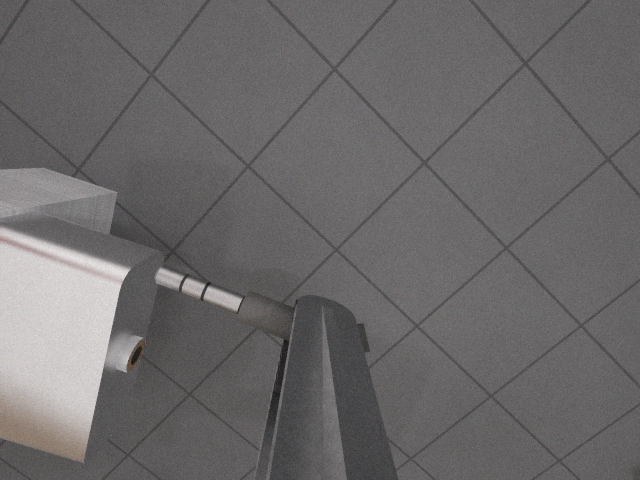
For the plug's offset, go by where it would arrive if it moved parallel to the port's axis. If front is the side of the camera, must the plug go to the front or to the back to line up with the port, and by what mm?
To the back, 18 mm.
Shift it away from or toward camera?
Away
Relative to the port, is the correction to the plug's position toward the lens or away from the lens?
Away from the lens
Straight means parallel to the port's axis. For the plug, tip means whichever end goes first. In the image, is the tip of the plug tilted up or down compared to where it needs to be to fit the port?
up
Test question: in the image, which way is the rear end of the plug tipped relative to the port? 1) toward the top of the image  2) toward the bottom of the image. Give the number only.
2
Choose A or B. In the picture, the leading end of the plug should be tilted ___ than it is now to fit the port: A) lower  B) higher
A
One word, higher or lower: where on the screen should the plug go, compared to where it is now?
lower
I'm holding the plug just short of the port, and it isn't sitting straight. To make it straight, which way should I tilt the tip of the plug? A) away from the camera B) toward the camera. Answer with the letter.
B
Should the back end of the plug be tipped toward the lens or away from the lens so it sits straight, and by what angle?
Away from the lens, 4°
